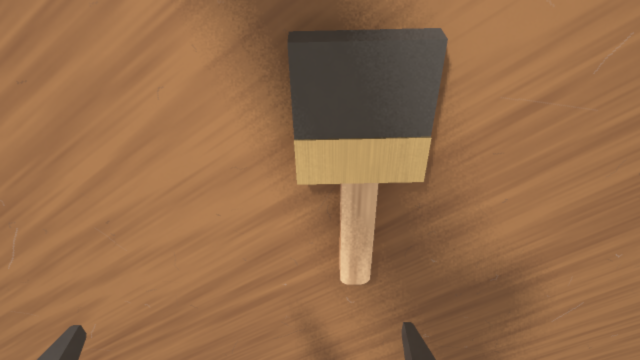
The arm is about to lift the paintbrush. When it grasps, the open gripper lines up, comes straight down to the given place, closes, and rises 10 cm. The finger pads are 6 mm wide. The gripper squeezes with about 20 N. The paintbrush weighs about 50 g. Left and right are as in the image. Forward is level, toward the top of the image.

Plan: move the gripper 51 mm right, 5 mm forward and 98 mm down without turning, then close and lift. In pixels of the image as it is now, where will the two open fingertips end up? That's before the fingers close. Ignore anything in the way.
(282, 126) and (481, 125)

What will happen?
It's held firmly, and lifts cleanly.
